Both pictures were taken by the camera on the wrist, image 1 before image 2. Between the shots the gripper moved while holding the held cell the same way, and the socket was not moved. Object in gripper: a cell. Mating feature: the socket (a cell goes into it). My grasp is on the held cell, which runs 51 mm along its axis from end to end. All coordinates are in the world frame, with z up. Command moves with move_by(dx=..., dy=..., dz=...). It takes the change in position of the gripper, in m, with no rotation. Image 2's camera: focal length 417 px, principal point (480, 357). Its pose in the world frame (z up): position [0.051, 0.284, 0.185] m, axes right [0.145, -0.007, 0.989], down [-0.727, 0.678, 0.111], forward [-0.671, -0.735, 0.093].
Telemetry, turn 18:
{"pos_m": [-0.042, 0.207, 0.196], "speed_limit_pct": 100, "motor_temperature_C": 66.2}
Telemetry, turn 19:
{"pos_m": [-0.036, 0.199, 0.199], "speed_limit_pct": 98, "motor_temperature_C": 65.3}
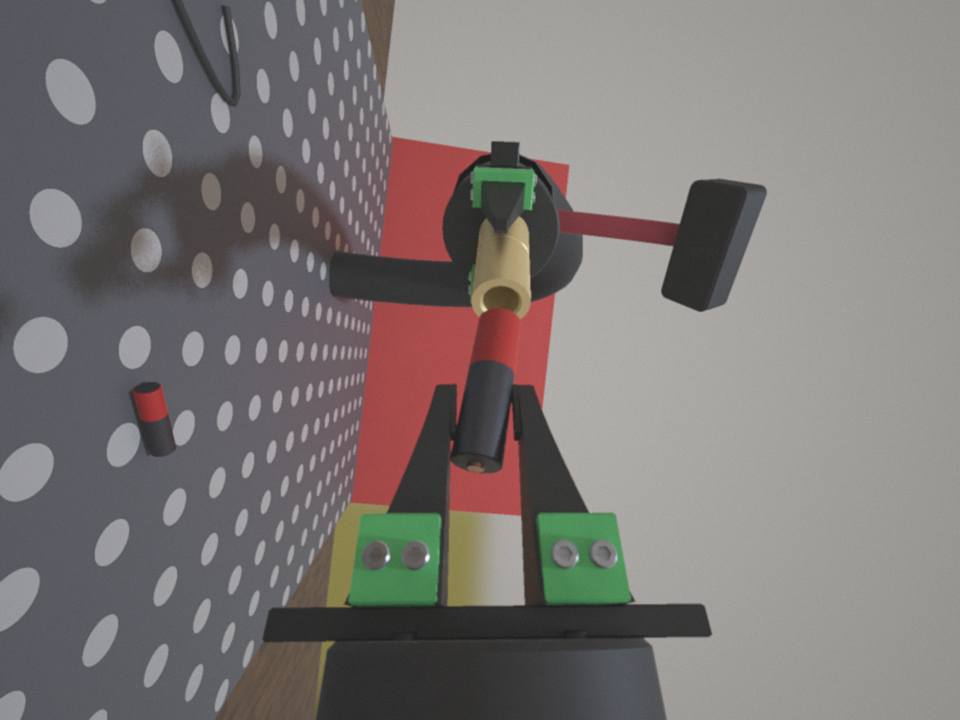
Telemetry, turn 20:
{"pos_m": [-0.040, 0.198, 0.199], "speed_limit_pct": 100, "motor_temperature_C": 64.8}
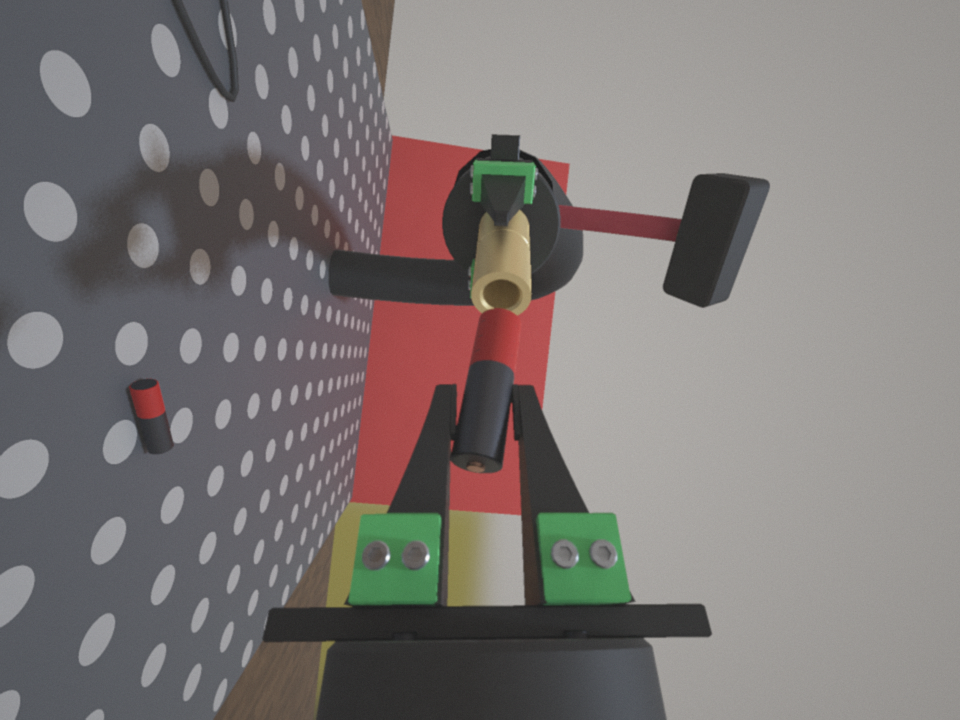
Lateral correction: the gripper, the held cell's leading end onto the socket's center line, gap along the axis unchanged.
move_by(dx=-0.011, dy=-0.001, dz=0.002)

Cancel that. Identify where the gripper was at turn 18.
[-0.042, 0.207, 0.196]
